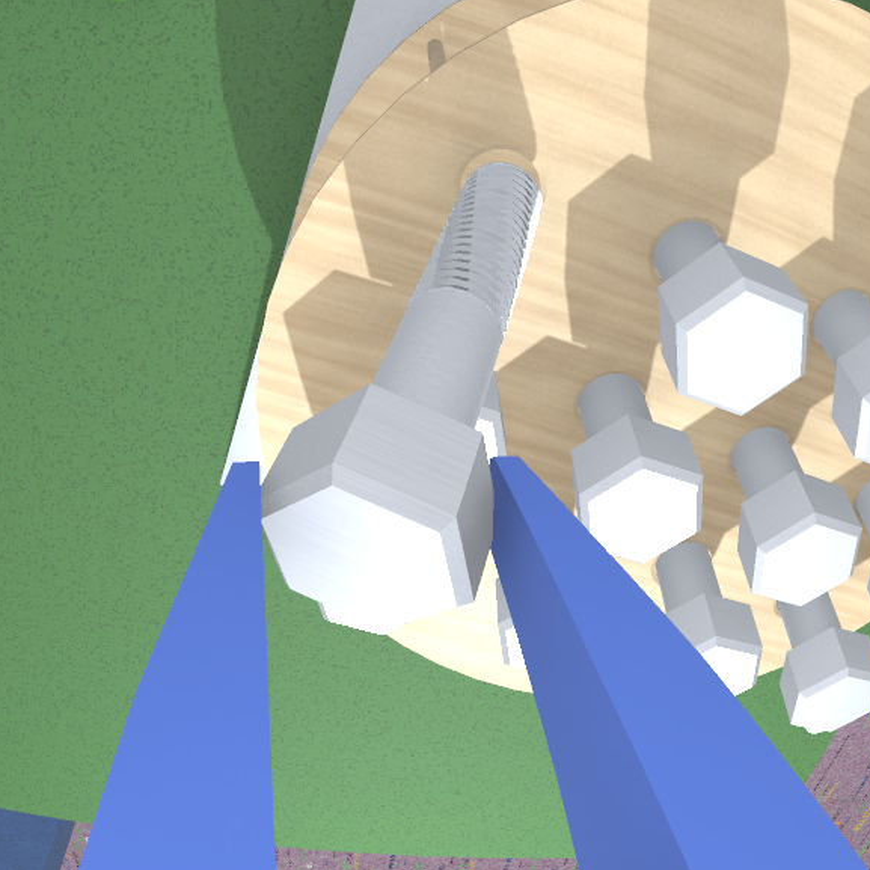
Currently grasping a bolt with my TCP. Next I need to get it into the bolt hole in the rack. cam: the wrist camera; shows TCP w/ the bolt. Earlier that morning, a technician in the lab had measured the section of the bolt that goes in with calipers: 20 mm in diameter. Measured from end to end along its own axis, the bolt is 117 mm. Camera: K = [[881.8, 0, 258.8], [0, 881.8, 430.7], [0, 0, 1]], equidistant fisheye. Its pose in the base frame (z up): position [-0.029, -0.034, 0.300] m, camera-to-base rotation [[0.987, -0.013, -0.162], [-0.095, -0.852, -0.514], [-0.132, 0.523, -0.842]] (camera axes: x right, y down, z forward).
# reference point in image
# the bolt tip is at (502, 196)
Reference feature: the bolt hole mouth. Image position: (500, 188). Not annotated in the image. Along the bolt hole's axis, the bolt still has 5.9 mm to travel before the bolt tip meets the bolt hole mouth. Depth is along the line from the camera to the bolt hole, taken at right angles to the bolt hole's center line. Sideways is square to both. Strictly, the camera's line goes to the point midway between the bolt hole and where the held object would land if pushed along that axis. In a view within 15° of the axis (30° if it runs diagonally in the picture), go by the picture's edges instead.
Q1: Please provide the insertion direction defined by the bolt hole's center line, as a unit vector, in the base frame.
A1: [0.03, 0.08, -1.00]
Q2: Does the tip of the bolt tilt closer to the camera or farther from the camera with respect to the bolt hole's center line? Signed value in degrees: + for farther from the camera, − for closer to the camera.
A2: -2
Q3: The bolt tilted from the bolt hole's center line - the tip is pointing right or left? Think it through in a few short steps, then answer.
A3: Tip at (502, 196)
50 mm back along its center line: (461, 308)
If it were straight, that would be at (525, 290)
The difference has a component of 67.5 px left
At about 5.06 px/mm, that's 67.5 / 5.06 = 13.3 mm
Its rear end leans asin(13.3 / 50) = 15° that way, so its tip points right
Answer: right
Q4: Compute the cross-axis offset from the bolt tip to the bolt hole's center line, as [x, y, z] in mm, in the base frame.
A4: [0.0, 0.0, 0.0]
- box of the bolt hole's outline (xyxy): [460, 150, 540, 225]
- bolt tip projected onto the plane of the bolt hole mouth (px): (500, 188)
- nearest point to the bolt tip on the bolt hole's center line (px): (503, 196)
